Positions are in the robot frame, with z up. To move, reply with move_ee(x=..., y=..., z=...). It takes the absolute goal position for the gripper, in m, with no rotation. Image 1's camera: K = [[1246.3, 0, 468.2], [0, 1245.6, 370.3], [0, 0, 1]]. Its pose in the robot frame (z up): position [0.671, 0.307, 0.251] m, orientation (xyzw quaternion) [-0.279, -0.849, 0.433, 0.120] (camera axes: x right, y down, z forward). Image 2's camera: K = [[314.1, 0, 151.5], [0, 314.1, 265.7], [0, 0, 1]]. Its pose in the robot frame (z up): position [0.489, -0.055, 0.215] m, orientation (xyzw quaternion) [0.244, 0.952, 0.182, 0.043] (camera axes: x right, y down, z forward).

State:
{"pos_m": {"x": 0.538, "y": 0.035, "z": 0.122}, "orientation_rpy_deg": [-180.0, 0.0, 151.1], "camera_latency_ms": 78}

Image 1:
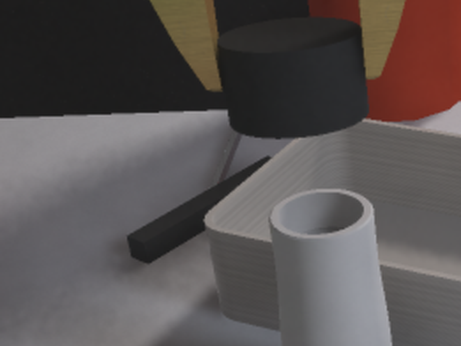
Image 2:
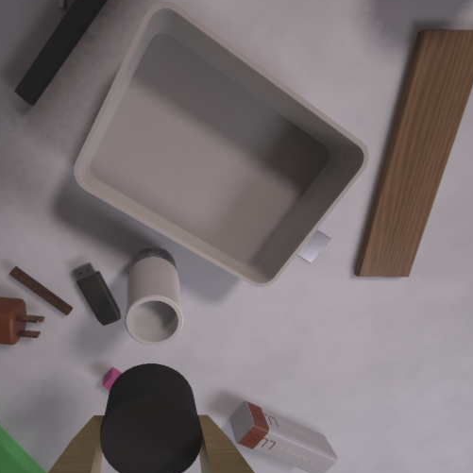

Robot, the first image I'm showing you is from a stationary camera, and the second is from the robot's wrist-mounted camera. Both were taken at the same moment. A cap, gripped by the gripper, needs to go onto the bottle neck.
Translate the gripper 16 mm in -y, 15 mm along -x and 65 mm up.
move_ee(x=0.523, y=0.019, z=0.187)
